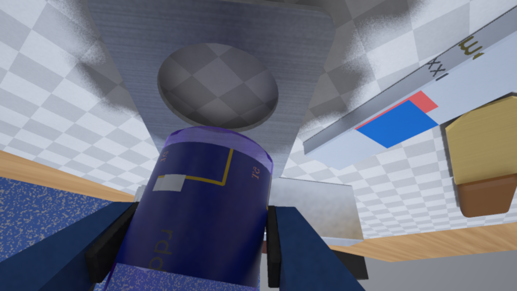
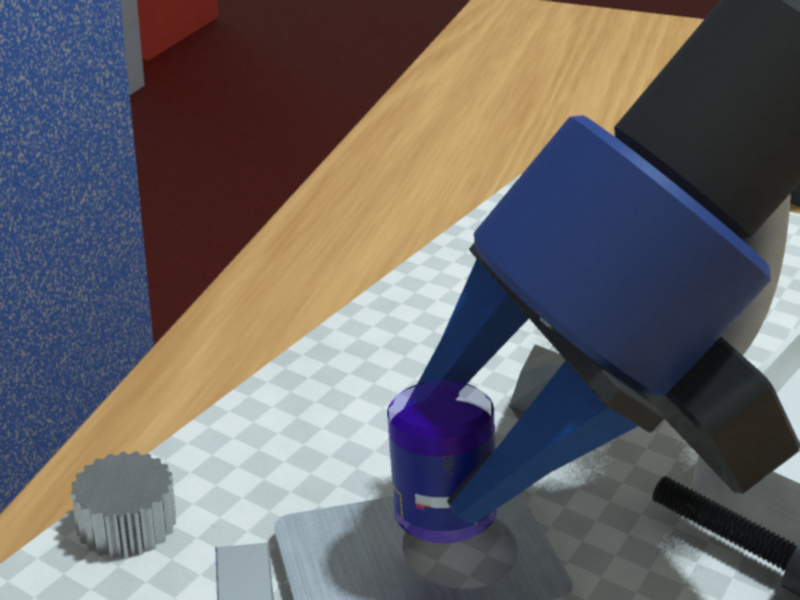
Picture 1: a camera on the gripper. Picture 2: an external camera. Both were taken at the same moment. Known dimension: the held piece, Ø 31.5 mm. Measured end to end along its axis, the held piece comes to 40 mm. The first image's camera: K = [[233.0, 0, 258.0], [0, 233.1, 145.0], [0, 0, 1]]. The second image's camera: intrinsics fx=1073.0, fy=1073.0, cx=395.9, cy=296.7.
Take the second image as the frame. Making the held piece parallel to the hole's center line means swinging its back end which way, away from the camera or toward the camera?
toward

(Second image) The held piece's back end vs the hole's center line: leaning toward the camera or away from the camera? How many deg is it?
5° away

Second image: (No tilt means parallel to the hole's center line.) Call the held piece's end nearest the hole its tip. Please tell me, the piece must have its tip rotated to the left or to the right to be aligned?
To the left.

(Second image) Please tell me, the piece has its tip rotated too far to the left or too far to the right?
Too far to the right.

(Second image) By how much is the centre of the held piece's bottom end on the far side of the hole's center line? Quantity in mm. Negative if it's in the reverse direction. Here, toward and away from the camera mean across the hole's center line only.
-5

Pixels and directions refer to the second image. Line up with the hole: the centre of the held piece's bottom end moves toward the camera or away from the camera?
away
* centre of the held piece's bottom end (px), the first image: (221, 153)
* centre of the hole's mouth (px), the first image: (219, 97)
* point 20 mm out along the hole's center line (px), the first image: (210, 151)
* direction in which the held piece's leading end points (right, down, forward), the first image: [0.15, -0.85, 0.51]
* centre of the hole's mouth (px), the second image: (460, 545)
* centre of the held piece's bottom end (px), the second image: (445, 515)
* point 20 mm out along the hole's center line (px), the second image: (464, 497)
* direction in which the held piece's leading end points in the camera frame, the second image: [0.06, 0.90, 0.42]
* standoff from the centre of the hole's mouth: 16 mm
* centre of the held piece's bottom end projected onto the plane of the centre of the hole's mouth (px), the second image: (442, 554)
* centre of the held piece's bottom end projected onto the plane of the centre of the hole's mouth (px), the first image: (227, 112)

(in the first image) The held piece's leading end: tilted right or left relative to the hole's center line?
right
